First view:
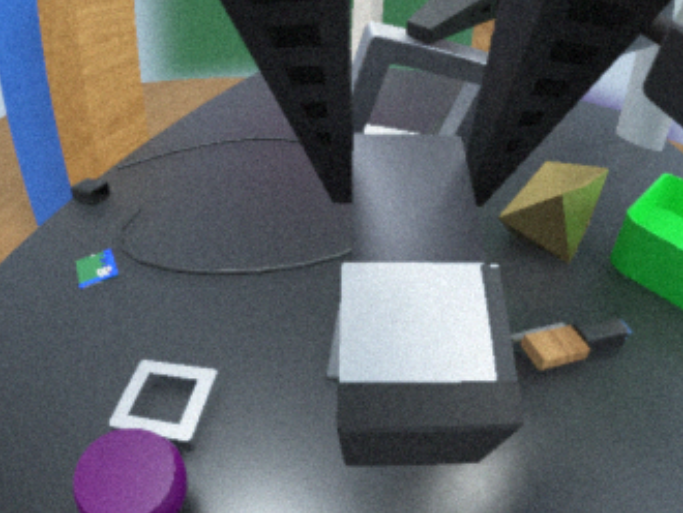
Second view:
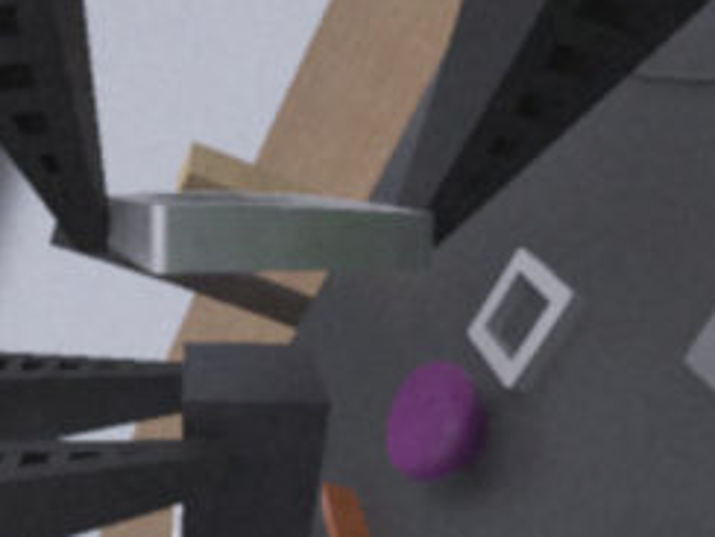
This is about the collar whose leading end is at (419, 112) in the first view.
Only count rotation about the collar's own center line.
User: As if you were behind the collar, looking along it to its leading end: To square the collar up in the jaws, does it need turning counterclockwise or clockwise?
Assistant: Clockwise
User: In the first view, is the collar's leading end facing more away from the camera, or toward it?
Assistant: Toward
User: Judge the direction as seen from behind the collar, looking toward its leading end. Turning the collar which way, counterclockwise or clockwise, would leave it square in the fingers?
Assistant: Clockwise
